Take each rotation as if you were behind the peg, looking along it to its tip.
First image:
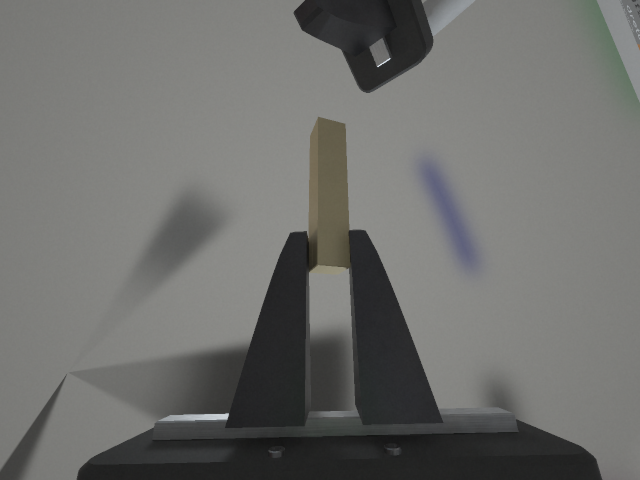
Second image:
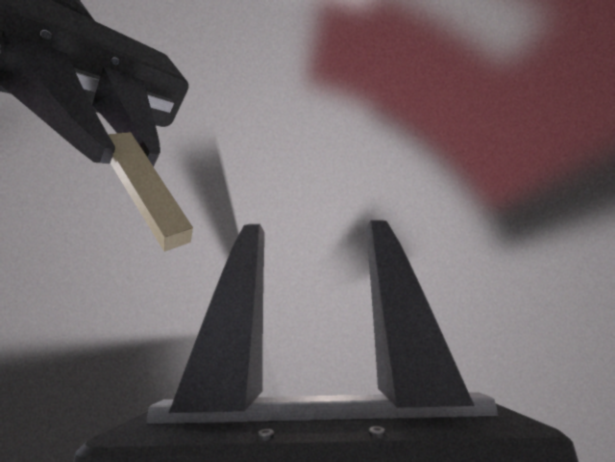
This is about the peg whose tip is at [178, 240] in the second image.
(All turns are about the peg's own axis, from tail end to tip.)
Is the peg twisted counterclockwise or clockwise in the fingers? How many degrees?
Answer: 20° clockwise

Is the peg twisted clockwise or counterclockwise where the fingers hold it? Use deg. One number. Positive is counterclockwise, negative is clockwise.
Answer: -20
